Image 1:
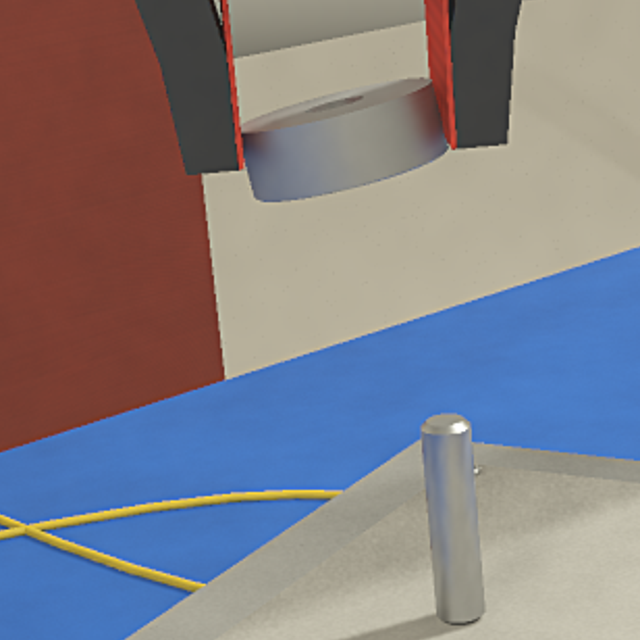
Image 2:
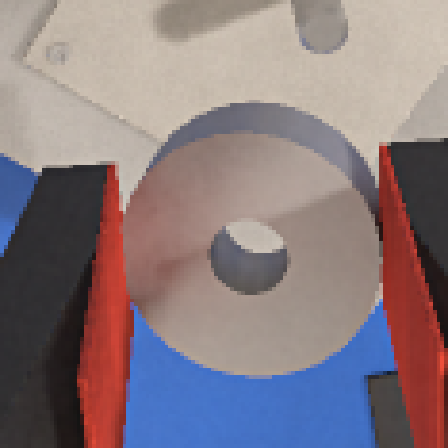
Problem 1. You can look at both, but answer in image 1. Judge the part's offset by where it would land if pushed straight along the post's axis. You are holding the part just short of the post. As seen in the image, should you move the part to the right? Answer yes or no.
Yes

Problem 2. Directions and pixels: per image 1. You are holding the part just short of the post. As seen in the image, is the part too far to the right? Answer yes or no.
No

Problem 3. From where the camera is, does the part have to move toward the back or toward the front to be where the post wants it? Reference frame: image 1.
back

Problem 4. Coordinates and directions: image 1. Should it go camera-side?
No.

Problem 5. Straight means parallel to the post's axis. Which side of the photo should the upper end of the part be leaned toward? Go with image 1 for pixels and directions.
The right.

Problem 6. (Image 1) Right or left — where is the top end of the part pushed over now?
It is pushed over to the left.

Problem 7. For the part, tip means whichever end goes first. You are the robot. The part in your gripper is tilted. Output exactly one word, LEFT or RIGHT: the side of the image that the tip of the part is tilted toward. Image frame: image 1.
RIGHT

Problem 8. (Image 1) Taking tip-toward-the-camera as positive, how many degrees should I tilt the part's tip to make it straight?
-3 degrees

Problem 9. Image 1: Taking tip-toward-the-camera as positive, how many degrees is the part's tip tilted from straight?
3 degrees

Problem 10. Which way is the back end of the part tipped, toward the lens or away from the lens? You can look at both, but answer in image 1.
Away from the lens
